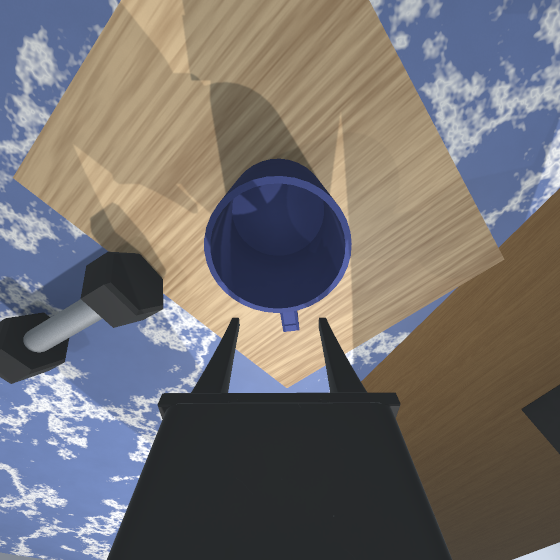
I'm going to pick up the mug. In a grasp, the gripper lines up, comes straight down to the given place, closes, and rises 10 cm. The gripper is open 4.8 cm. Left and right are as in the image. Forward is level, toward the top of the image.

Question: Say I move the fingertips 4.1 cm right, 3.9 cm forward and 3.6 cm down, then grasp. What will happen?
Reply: It's held firmly, and lifts cleanly.

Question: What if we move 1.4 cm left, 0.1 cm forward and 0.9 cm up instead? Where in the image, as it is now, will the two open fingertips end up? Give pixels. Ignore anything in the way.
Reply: (212, 330) and (296, 330)

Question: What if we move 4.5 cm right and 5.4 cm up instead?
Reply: (327, 399) and (437, 398)

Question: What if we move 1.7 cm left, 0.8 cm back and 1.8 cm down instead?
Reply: (218, 314) and (288, 314)

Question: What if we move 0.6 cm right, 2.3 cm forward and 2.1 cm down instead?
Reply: (249, 271) and (325, 271)

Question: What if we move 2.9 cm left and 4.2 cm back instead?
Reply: (200, 370) and (271, 370)

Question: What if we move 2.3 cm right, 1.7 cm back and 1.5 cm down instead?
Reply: (277, 327) and (347, 327)

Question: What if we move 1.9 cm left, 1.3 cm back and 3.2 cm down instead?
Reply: (220, 308) and (285, 307)

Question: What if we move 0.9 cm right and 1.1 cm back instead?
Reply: (255, 335) and (332, 335)
